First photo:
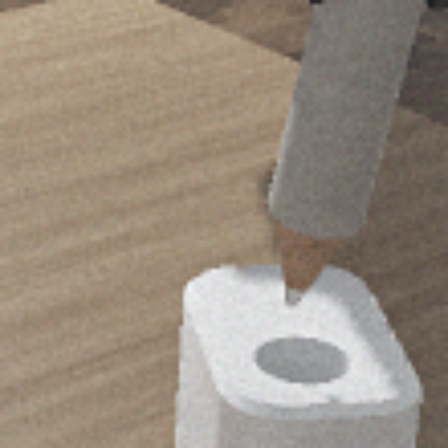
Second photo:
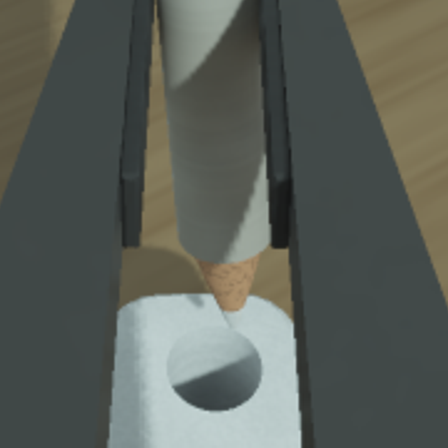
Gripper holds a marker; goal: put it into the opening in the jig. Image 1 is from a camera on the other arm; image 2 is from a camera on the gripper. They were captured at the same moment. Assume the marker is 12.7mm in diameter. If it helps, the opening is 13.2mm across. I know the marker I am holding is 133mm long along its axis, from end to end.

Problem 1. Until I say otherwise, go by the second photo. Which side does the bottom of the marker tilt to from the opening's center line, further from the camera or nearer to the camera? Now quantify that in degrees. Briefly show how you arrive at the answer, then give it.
If it were straight, the marker would be seen about 38° from end-on
It's seen about 48° from end-on
Its back end leans 48 - 38 = 10° further from the camera, so its bottom points nearer to the camera
Answer: Nearer, 10 deg
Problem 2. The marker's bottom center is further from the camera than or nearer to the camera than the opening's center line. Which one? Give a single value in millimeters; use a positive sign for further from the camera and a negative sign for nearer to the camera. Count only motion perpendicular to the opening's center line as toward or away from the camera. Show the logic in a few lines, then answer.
The second photo: bottom at x=233, y=325, opening at x=214, y=367
The first photo: bottom at x=291, y=305, opening at x=302, y=359
Let g be the gap along the axis, d the offset away from the second photo's camera, and s the offset to the right in the second photo
s ≈ 2.2 mm
In the second photo it looks 5.2 mm out along the axis: 0.6 g + 0.8 d - 0.01 s = 5.2
In the first photo it looks 7.1 mm out along the axis: 0.88 g - 0.48 d - 0.07 s = 7.1
Solving: g = 8.4 mm, d = 0.2 mm
Answer: 0.2
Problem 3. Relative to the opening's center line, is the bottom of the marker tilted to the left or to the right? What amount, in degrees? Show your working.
Bottom at x=233, y=325
30 mm back along its center line: x=218, y=133
If it were straight, that would be at x=244, y=159
The difference has a component of 28.2 px to the left
At about 7.94 px/mm, that's 28.2 / 7.94 = 3.6 mm
Its back end leans asin(3.6 / 30) = 7° that way, so its bottom points to the right
Answer: Right, 7 deg
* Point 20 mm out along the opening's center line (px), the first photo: x=314, y=226
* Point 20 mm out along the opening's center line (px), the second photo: x=220, y=264
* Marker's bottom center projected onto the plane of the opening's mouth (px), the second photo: x=230, y=367
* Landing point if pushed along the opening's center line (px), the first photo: x=286, y=360
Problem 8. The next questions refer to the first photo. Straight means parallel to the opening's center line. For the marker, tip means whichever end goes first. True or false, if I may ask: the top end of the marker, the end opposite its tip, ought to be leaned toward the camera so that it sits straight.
False
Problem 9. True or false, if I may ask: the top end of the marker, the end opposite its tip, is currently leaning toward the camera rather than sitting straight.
True
